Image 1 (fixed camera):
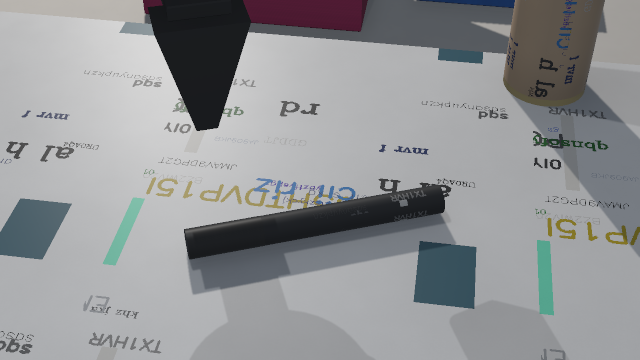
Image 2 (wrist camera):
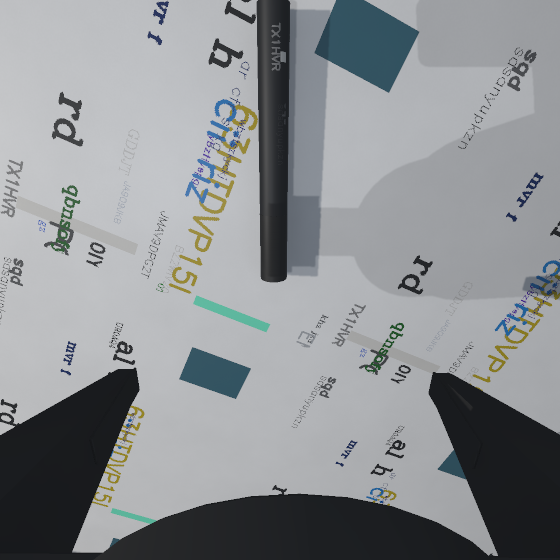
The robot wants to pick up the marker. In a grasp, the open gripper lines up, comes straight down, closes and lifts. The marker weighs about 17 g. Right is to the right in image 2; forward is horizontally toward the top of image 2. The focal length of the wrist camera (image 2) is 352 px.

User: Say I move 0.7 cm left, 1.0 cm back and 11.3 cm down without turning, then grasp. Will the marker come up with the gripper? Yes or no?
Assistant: Yes

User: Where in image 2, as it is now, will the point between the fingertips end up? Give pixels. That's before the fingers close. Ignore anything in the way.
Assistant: (270, 278)

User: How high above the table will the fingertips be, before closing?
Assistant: 0.8 cm

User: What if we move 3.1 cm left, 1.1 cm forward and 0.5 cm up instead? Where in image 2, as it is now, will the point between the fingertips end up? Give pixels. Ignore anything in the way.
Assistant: (177, 360)

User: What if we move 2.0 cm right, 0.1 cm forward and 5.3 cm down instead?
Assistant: (326, 303)

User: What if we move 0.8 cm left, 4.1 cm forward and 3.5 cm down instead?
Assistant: (261, 226)

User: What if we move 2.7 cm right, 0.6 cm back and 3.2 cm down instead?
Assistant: (350, 343)
